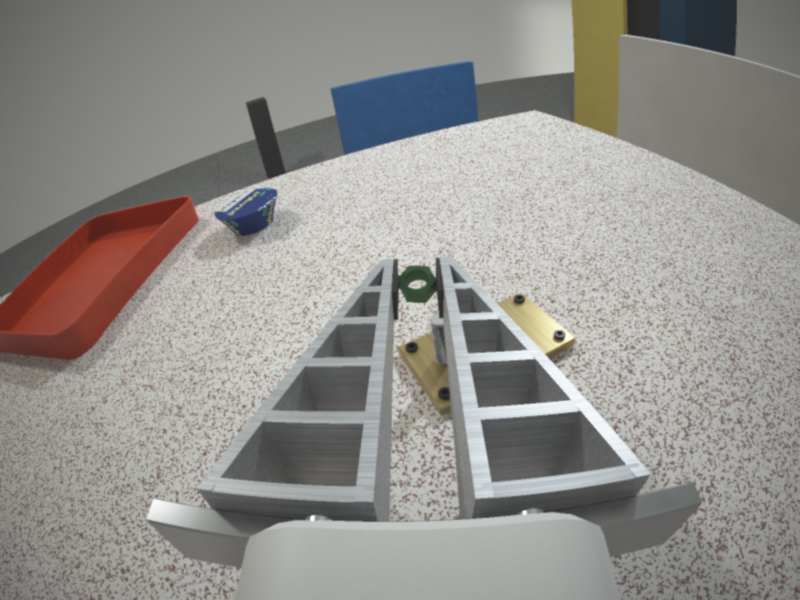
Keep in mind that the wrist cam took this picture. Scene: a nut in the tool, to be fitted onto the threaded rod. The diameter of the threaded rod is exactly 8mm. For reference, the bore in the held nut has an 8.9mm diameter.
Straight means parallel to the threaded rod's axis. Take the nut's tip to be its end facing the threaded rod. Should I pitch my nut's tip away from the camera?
No.

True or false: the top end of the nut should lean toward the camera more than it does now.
False

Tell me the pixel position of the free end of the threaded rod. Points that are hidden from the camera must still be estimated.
[439, 318]

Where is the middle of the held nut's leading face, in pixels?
[418, 289]

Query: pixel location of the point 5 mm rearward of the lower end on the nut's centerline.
[417, 281]

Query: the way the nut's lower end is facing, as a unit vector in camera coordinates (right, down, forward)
[0.12, 0.58, 0.81]

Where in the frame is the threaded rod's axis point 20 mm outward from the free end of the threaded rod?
[434, 279]

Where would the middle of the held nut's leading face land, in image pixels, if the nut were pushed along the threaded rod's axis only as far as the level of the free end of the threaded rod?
[423, 320]

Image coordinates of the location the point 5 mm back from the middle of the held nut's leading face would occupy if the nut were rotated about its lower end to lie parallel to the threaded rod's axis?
[416, 279]
